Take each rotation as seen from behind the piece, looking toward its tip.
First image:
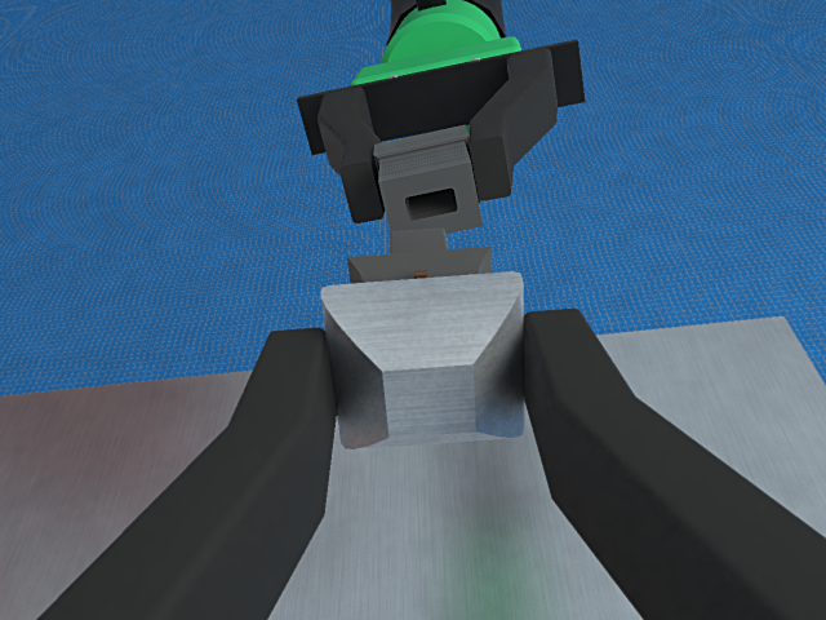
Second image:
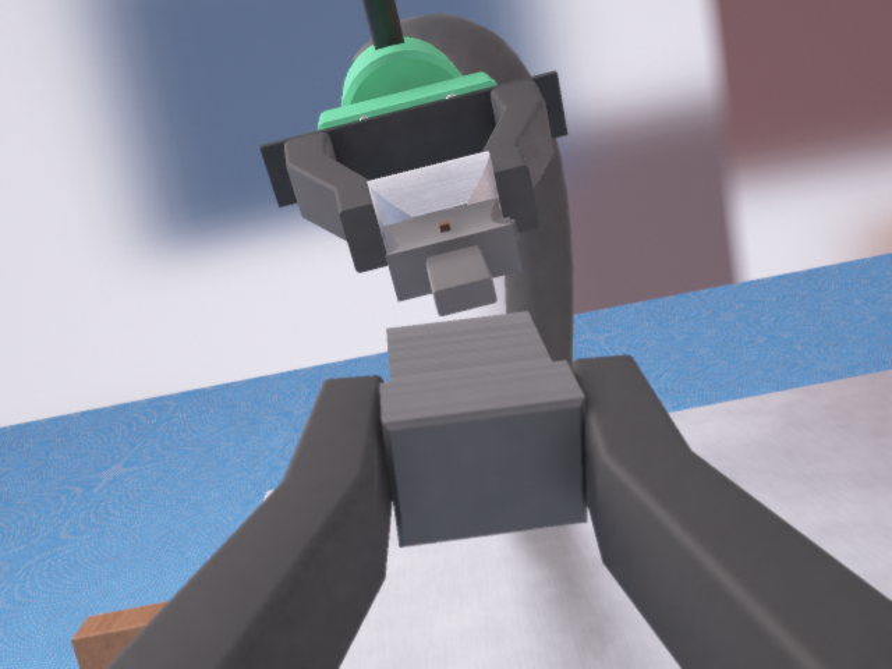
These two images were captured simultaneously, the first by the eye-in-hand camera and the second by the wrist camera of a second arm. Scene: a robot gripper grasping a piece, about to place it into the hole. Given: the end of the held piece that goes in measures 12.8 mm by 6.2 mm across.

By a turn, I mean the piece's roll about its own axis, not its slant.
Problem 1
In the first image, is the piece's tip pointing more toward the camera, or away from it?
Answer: away

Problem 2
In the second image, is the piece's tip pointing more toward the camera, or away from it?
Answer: toward
